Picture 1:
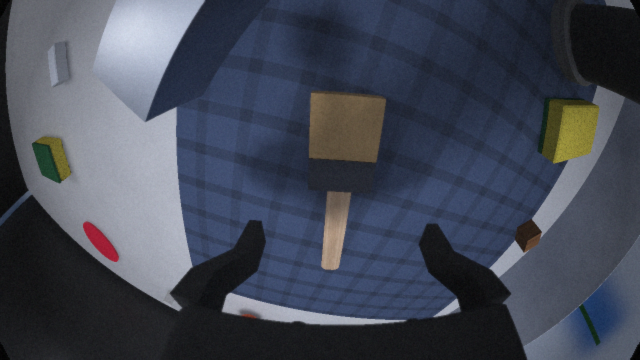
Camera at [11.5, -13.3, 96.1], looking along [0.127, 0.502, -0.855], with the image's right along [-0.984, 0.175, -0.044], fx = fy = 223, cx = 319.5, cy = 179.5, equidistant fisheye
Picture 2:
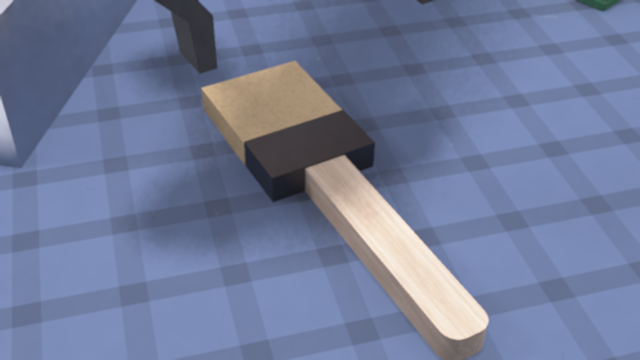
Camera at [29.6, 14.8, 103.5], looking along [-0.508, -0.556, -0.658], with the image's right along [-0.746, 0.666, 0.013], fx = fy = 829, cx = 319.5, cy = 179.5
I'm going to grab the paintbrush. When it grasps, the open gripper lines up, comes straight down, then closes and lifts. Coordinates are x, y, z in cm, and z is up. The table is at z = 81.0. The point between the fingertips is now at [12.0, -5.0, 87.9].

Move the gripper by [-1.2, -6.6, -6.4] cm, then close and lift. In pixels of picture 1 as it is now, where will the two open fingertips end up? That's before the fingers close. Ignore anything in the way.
[279, 83] and [409, 88]

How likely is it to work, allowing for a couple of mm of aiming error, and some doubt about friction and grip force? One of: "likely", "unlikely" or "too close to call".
too close to call

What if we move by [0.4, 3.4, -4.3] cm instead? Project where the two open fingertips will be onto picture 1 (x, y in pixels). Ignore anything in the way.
[286, 224] and [396, 226]

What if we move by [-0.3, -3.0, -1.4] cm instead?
[258, 169] and [425, 174]

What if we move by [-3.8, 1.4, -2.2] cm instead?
[337, 218] and [459, 217]

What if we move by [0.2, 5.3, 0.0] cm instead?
[287, 285] and [408, 285]

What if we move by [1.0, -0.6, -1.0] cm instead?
[249, 213] and [402, 217]

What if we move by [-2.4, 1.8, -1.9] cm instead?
[315, 227] and [442, 227]

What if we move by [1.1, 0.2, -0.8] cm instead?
[251, 225] and [400, 230]

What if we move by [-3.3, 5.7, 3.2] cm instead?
[339, 329] and [465, 314]
